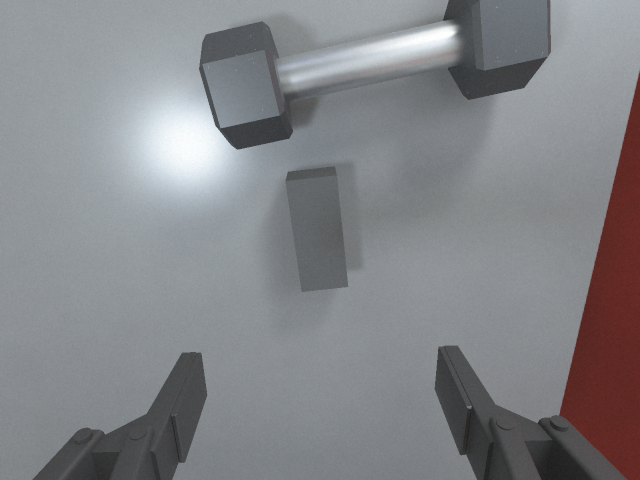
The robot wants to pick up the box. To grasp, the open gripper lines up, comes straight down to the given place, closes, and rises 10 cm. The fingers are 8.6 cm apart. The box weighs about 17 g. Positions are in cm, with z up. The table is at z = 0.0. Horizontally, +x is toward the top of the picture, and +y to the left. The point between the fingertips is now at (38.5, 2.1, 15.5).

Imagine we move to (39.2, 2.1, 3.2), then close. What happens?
The fingers miss it, and close on air.

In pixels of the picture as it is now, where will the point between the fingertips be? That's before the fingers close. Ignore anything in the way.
(316, 235)
